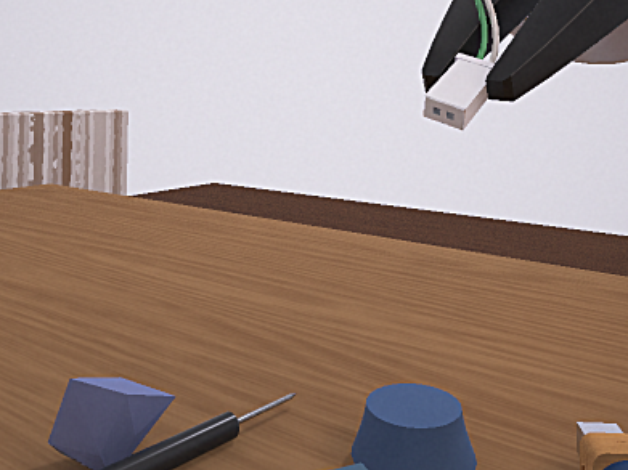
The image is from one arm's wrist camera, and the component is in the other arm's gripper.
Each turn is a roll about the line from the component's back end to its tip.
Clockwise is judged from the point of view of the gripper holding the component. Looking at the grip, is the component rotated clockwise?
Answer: no
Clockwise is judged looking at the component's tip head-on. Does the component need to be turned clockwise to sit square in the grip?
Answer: no
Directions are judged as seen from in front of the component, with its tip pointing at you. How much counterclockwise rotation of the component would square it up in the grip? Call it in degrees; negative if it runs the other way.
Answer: 15
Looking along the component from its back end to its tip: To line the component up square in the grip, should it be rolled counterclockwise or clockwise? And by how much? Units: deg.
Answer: 15 deg clockwise
